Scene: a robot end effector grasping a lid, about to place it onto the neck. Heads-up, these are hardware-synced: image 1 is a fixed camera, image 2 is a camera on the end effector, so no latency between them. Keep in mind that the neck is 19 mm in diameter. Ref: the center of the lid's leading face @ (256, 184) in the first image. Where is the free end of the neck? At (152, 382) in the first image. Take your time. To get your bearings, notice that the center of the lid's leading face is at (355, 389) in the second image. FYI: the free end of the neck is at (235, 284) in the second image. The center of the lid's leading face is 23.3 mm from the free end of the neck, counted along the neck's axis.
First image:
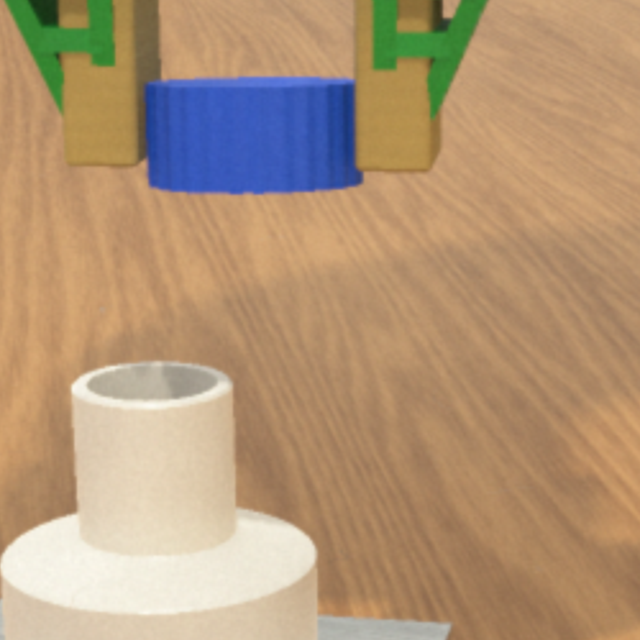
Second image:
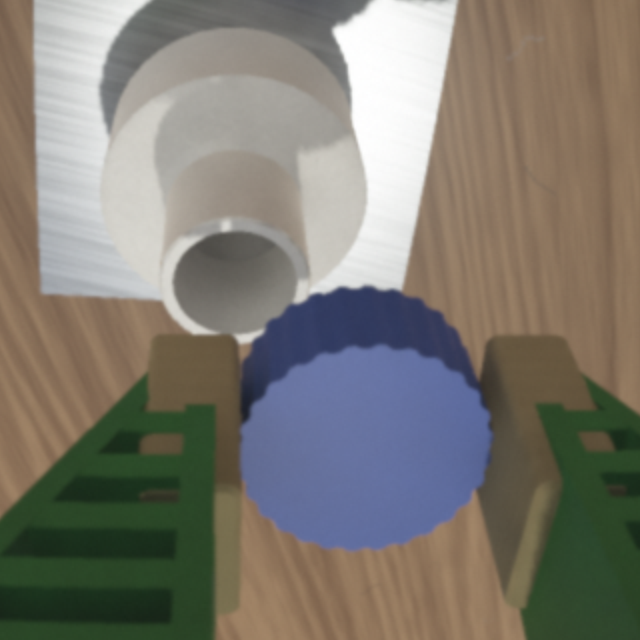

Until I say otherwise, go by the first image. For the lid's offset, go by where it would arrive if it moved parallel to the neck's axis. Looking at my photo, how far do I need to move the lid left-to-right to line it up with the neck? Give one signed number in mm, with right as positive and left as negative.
-12.8 mm
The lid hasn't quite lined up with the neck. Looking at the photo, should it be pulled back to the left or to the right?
It should be pulled back to the left.
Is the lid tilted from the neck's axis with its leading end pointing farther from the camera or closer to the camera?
closer
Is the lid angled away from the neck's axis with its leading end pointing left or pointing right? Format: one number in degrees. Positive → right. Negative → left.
0
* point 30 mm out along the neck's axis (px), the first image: (142, 127)
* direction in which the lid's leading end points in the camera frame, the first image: [0.01, 0.97, 0.26]
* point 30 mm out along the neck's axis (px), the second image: (236, 450)
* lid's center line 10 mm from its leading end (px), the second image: (364, 446)
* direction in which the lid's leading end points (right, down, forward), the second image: [0.02, -0.55, 0.84]
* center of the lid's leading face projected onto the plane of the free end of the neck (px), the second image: (336, 268)
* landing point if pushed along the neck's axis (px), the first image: (260, 379)
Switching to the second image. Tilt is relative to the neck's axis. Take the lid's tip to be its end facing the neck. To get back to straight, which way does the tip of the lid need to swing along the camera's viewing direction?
Toward the camera
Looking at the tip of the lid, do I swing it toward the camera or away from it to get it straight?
Toward
